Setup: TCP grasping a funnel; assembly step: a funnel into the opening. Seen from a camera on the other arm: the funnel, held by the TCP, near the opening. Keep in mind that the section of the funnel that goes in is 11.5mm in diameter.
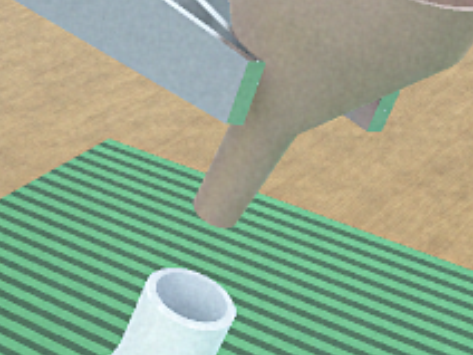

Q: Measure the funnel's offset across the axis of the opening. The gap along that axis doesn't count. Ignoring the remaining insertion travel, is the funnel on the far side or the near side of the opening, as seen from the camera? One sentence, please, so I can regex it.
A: It is on the far side.
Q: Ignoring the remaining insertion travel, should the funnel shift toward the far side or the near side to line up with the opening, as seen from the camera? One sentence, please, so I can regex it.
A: It should shift toward the near side.
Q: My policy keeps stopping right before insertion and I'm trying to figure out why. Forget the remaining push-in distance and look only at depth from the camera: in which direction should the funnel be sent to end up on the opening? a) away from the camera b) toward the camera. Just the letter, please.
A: b
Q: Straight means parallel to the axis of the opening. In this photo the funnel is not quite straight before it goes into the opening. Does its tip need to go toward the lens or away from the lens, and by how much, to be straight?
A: Toward the lens, 6°
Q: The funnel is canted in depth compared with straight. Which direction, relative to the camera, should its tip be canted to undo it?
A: Toward the camera
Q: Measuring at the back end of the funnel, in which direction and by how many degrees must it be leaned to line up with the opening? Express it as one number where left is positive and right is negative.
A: +5°
